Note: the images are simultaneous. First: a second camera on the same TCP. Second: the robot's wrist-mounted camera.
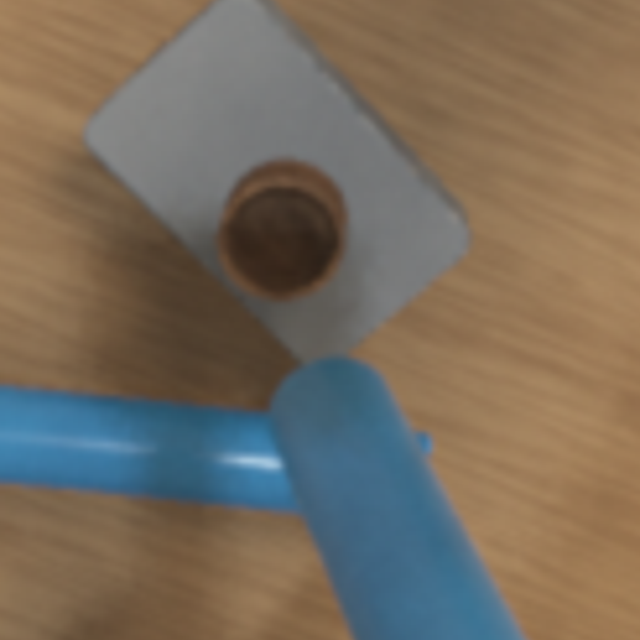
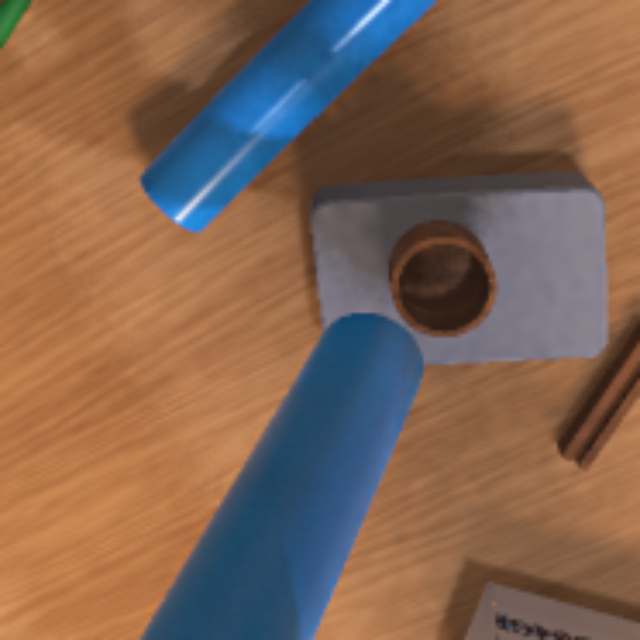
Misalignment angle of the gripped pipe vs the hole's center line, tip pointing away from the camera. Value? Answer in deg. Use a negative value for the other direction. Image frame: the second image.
-4
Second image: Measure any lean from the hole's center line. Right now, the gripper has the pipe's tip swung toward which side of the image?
Right
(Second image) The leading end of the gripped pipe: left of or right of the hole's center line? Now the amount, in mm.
left, 15.7 mm
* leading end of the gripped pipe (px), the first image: (330, 414)
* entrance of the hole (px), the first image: (281, 240)
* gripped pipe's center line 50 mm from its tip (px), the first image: (419, 602)
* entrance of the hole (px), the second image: (444, 287)
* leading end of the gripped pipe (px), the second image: (369, 362)
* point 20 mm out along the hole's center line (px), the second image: (452, 318)
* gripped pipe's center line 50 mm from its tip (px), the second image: (287, 525)
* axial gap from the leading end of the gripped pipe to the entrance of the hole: 47.1 mm
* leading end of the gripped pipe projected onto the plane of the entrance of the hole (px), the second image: (364, 283)
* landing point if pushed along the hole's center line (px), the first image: (336, 314)
